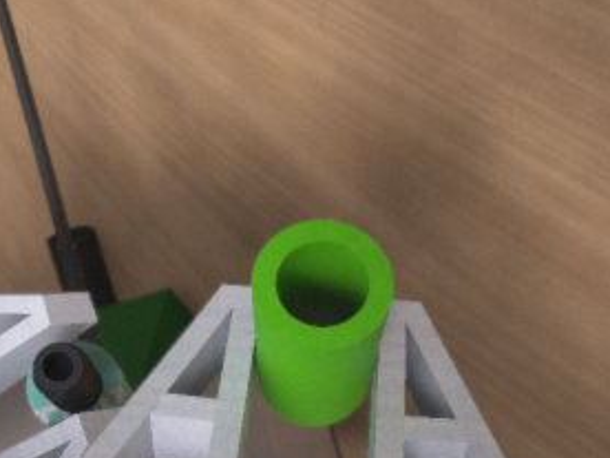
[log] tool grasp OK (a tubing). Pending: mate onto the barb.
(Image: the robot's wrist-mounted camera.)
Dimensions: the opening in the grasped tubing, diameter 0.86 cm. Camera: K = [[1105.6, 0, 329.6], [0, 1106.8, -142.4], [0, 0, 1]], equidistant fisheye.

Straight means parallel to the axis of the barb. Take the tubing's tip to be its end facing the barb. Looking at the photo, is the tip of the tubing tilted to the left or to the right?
To the right.
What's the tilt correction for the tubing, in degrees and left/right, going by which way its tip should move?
1.9° left
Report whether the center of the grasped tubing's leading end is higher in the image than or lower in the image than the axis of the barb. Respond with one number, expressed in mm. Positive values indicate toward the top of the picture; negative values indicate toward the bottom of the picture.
-1.6
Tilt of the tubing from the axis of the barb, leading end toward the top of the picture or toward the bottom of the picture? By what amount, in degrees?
Down, 5.2 deg
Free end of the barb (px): (58, 366)
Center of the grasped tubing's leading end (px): (314, 374)
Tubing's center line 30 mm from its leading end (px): (322, 286)
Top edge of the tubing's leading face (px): (314, 322)
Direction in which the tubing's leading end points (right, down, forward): [-0.04, 0.68, 0.74]
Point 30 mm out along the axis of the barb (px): (13, 311)
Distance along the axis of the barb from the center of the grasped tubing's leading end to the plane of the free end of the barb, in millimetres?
Unclear from nearly end-on: probably 7 to 23 mm. A side view would settle it.
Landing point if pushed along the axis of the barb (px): (308, 391)
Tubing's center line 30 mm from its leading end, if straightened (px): (333, 315)
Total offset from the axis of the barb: 31.8 mm
